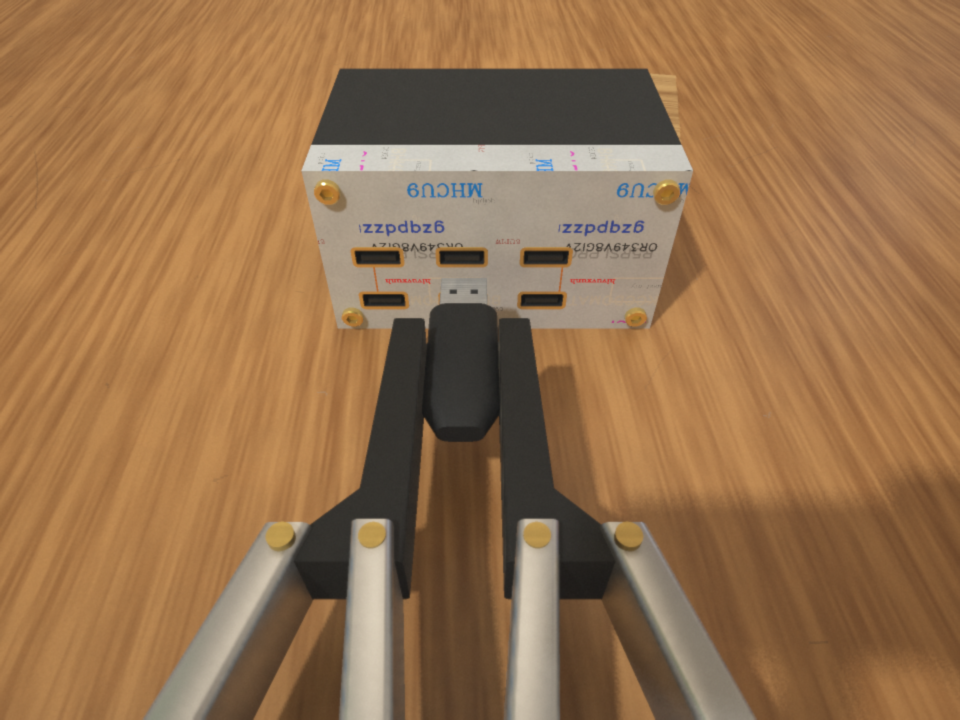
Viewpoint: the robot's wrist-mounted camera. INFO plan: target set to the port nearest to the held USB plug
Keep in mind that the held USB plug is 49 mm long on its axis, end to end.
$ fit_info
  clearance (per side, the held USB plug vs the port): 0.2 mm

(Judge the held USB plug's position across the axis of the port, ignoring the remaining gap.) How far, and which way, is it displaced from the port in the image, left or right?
1 mm right
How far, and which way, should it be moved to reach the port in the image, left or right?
1 mm left
